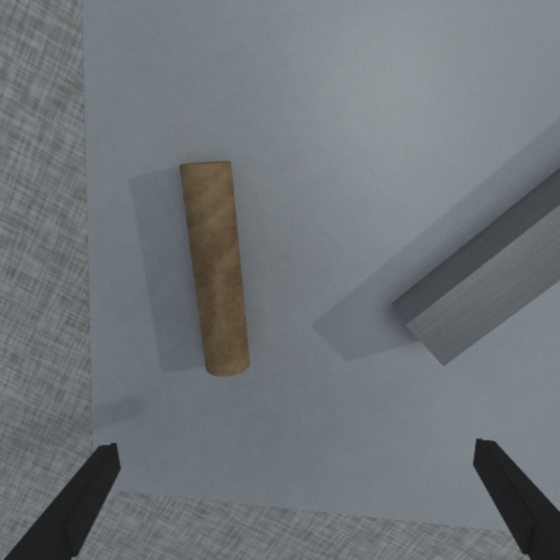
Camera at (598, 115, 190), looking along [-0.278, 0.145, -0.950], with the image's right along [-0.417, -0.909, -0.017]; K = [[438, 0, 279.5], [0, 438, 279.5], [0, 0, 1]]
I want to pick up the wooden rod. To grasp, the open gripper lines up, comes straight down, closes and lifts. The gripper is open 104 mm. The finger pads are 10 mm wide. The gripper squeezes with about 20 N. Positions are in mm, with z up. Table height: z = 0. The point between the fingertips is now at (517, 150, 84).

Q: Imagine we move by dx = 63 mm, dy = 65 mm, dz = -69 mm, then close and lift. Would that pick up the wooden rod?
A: No.
